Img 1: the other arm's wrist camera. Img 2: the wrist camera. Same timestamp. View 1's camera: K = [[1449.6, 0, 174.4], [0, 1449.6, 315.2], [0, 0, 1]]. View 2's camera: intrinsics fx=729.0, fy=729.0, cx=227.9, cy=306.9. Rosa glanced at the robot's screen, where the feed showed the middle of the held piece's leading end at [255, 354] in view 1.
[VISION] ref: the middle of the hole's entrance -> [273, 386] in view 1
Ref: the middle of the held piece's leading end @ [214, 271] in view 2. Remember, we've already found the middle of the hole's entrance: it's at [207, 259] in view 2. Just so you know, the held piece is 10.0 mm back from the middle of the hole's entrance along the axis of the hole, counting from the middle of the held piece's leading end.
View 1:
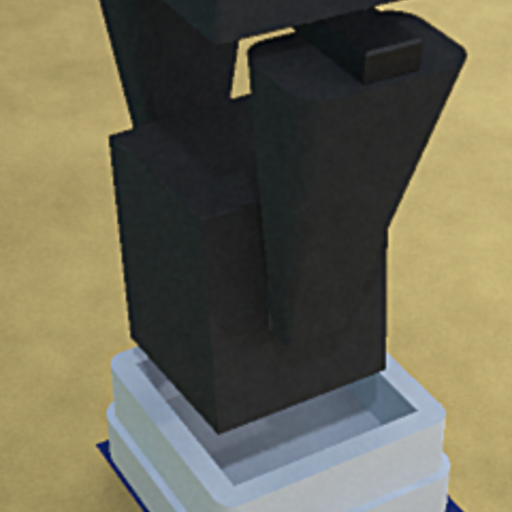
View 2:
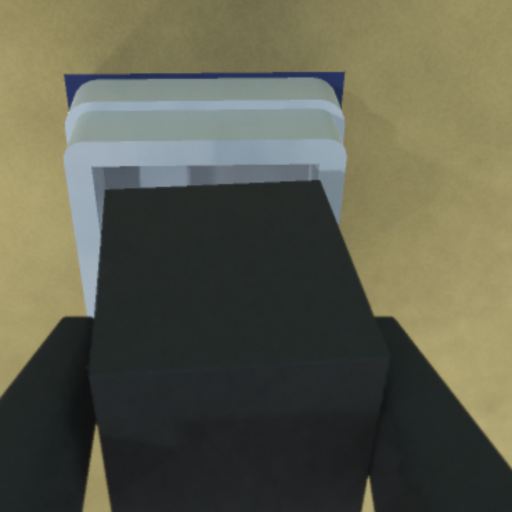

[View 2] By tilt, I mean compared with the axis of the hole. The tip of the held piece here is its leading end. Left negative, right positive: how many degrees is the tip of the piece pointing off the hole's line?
-4°
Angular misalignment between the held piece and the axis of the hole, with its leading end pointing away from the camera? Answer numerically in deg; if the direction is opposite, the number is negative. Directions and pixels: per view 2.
0
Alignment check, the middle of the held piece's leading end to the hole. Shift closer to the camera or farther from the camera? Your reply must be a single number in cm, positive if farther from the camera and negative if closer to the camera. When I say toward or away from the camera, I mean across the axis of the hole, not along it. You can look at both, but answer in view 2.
+0.37
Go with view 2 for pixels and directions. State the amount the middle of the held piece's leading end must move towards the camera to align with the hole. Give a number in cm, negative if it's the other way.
-0.37
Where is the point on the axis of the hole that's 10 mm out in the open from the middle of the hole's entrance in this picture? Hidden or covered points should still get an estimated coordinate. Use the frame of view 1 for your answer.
[273, 352]
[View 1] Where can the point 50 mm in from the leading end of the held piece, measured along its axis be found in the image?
[244, 154]
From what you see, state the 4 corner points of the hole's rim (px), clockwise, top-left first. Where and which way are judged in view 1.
[135, 363], [306, 301], [418, 411], [234, 486]
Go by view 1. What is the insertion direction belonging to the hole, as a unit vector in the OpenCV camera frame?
[0.05, 0.79, 0.61]
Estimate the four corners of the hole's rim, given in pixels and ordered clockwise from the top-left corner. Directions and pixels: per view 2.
[91, 166], [319, 163], [304, 337], [113, 340]
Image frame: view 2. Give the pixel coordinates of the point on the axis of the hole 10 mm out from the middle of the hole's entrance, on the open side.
[207, 286]
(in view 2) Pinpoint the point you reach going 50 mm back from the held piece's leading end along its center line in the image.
[239, 456]
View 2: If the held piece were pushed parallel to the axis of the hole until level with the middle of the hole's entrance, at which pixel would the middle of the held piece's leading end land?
[214, 245]
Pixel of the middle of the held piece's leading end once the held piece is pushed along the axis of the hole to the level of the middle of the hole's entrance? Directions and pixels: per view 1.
[255, 388]
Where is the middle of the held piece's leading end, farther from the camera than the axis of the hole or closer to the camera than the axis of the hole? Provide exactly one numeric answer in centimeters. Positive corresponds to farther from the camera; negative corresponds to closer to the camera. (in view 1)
-0.06
